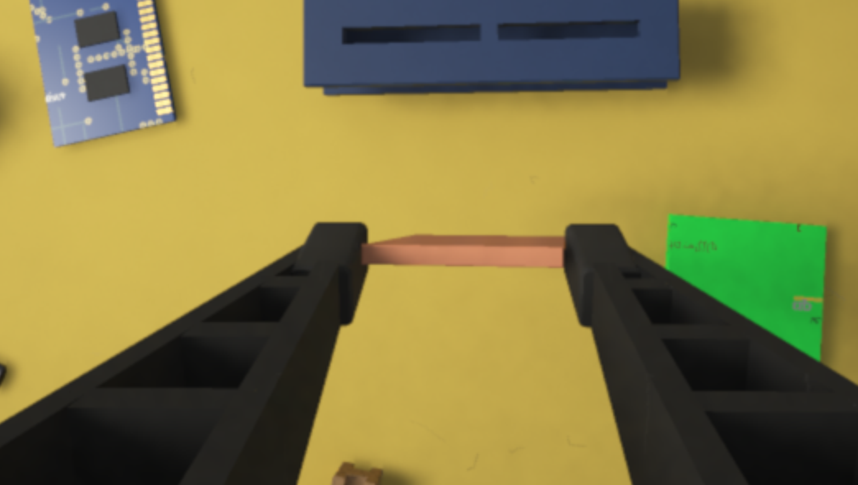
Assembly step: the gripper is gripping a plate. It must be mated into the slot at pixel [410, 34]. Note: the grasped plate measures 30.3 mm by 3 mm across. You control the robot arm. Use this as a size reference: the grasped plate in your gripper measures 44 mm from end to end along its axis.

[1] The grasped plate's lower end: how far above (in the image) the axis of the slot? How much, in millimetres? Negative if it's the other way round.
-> -45.0
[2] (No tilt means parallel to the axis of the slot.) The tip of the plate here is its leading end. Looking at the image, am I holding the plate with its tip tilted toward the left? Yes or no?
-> No
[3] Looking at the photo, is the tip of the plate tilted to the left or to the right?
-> To the right.
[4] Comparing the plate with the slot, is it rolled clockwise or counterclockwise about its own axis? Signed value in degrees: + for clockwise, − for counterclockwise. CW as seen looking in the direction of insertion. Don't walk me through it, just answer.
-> 1
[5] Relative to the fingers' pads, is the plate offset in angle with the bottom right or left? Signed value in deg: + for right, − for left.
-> 7
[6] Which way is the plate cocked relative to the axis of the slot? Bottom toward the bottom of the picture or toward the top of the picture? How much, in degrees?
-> down, 2°
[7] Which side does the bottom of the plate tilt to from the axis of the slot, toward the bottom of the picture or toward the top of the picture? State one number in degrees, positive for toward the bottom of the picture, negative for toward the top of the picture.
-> 2
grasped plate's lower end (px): x=489, y=242
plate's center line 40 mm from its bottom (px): x=463, y=254
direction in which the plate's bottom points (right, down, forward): [0.12, 0.09, 0.99]
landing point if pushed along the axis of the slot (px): x=492, y=238
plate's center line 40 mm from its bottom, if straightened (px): x=475, y=263
